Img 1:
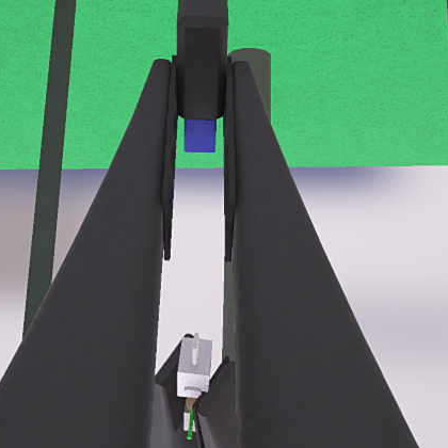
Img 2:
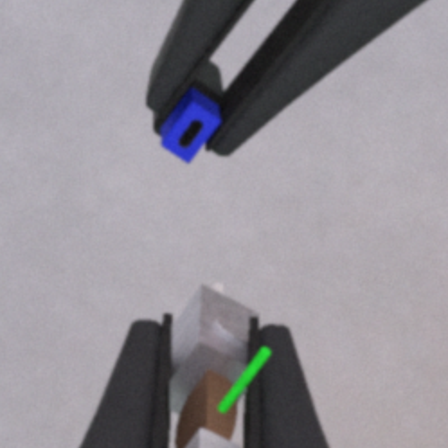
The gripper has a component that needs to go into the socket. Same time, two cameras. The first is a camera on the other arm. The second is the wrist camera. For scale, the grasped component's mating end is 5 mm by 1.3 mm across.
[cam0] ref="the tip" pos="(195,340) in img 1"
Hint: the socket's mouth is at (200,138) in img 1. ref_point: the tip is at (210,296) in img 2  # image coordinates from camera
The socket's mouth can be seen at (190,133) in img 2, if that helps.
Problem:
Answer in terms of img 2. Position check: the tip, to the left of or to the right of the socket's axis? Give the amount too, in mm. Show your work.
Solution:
Tip at (210,296), socket at (190,133)
Gap along the axis ≈ 67.6 mm
Pushed straight in, it lands at (195,127)
Its miss has a component of 5.6 px right
Scale that way ≈ 5.5 px/mm
Offset = 5.6 / 5.5 = 1.0 mm
Final answer: right, 1.0 mm
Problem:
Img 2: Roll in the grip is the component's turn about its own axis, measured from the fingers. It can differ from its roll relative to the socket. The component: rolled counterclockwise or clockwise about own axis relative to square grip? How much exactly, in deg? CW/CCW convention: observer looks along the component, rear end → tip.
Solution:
clockwise, 29°
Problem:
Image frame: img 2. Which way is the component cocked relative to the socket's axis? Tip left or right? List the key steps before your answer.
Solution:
Tip at (210,296)
30 mm back along its center line: (205,436)
If it were straight, that would be at (221,418)
The difference has a component of 17.3 px left
At about 9.01 px/mm, that's 17.3 / 9.01 = 1.9 mm
Its rear end leans asin(1.9 / 30) = 4° that way, so its tip points right
Final answer: right
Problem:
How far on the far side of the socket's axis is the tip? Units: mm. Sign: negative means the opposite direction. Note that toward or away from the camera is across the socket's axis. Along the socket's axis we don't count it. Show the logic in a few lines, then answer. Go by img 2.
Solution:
Img 2: tip at (210,296), socket at (190,133)
Img 1: tip at (195,340), socket at (200,138)
Let g be the gap along the axis, d the offset away from img 2's camera, and s the offset to the right in img 2
s ≈ 1.0 mm
In img 2 it looks 21.3 mm out along the axis: 0.33 g + 0.94 d - 0.01 s = 21.3
In img 1 it looks 53.5 mm out along the axis: 0.78 g - 0.48 d + 0.4 s = 53.5
Solving: g = 67.5 mm, d = -1.0 mm
Final answer: -1.0
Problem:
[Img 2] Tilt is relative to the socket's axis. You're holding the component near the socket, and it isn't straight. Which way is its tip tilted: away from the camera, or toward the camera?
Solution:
toward
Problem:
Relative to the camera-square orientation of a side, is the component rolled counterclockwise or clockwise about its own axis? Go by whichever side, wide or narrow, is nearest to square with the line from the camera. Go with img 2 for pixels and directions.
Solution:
clockwise
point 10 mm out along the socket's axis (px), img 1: (199,173)
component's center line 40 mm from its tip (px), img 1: (193,411)
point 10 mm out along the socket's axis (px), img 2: (192,153)
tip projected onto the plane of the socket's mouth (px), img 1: (200,142)
